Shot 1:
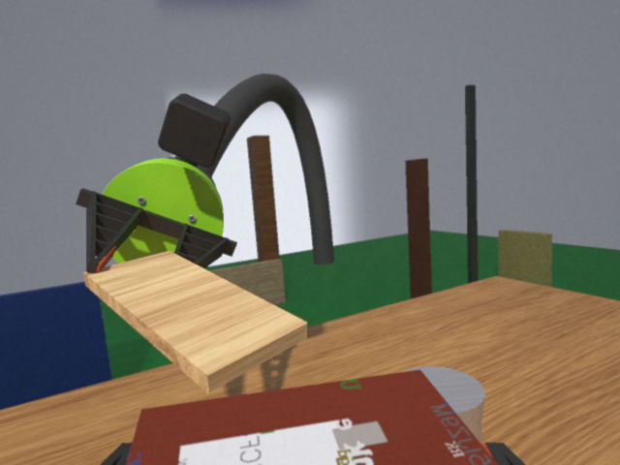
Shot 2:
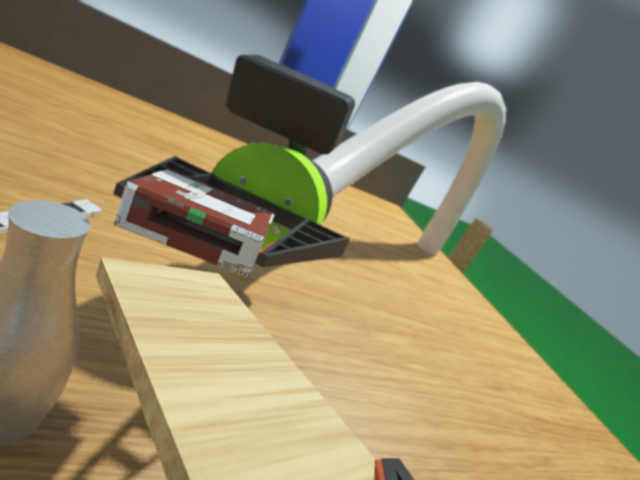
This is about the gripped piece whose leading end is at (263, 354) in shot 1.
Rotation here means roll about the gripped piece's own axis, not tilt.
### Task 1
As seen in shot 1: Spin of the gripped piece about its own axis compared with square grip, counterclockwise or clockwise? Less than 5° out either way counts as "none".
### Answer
counterclockwise
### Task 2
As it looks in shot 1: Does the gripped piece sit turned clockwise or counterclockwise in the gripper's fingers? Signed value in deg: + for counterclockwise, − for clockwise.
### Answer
+28
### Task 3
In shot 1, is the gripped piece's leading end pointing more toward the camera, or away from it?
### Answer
toward
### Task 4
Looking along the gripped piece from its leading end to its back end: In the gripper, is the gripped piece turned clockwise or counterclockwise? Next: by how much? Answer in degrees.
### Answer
28° counterclockwise
